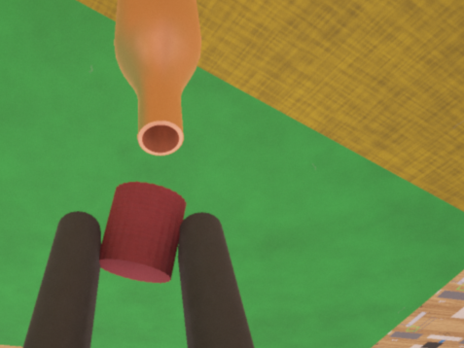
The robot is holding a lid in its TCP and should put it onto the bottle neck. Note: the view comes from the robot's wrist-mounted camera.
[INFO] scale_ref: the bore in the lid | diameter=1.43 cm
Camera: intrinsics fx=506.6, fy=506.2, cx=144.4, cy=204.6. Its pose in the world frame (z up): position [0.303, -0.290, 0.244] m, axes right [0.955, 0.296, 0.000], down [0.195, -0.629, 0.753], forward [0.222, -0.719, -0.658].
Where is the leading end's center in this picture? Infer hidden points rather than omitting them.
(150, 197)
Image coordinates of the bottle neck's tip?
(160, 139)
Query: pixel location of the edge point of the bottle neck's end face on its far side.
(160, 155)
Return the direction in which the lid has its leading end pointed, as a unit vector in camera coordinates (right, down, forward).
[0.21, -0.91, 0.35]
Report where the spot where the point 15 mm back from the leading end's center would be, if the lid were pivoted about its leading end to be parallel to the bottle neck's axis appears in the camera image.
(151, 244)
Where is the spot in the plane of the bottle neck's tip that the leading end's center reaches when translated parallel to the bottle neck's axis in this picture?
(150, 139)
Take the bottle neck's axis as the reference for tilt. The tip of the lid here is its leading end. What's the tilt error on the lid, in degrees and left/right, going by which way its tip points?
12.9° right
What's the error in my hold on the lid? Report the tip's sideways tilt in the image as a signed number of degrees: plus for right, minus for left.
12.9°
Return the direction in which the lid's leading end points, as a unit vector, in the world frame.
[0.10, 0.38, -0.92]
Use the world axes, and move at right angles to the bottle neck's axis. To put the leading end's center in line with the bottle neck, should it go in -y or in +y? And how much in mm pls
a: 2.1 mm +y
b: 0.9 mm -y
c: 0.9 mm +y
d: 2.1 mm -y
c
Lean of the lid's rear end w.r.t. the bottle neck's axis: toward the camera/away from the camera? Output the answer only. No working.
away
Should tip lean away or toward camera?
away
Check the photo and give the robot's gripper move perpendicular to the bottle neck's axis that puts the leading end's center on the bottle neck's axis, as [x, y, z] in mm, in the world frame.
[2.8, 0.9, 0.0]
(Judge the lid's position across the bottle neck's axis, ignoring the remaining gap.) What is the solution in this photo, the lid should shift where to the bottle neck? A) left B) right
B
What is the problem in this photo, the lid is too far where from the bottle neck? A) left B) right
A
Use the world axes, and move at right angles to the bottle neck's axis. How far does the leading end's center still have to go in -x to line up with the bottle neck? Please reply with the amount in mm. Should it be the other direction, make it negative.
-2.8
